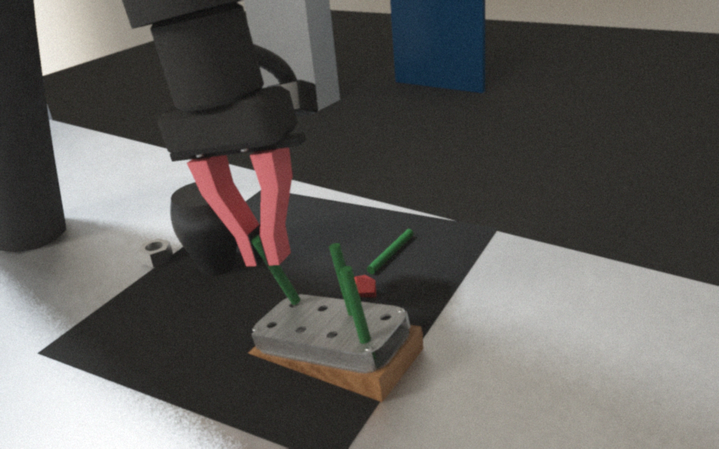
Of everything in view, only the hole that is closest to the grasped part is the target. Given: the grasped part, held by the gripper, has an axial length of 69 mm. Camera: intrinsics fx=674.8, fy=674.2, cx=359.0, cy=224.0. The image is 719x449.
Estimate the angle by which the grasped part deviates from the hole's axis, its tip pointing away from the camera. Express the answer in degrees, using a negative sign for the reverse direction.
+17
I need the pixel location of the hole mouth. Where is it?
(294, 304)
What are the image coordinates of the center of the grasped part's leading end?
(295, 300)
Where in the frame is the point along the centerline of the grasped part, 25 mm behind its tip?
(282, 279)
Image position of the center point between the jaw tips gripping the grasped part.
(268, 259)
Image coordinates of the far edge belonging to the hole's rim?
(293, 302)
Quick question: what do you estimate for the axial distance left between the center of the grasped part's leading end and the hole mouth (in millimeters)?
2.7
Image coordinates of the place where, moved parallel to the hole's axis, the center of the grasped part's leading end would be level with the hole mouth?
(296, 303)
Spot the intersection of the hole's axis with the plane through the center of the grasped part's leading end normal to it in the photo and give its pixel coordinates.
(293, 301)
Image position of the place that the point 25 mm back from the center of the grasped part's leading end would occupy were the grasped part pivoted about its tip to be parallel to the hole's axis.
(286, 272)
